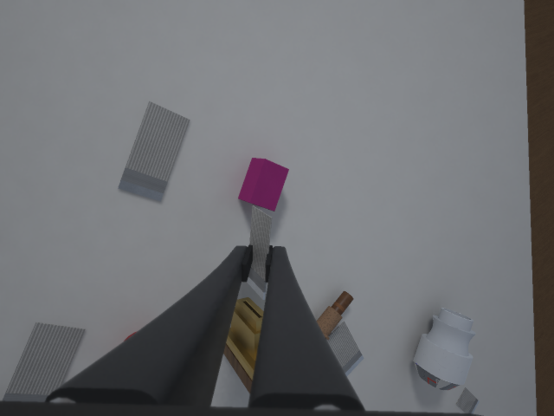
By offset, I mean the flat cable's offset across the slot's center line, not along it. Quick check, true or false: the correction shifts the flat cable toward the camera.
False
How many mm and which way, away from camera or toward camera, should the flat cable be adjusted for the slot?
3.1 mm away from the camera.
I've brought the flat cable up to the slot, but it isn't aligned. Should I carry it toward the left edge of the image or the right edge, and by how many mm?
The left edge, 1.6 mm
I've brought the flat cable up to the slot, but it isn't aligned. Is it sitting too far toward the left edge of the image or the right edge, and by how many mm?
The right edge, 1.6 mm
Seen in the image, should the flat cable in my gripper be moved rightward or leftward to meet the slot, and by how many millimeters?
Leftward, 1.6 mm
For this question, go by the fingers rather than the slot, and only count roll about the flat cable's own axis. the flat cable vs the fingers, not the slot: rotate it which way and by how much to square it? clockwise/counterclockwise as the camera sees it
clockwise, 31°
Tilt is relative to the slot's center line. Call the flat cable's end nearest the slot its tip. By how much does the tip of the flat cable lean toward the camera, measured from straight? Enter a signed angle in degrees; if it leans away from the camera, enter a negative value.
-5°
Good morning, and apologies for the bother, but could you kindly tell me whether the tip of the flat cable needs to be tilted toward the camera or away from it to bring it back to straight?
Toward
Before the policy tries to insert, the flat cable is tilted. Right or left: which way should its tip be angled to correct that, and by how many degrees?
Right, 4 degrees
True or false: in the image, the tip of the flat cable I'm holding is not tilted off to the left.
False
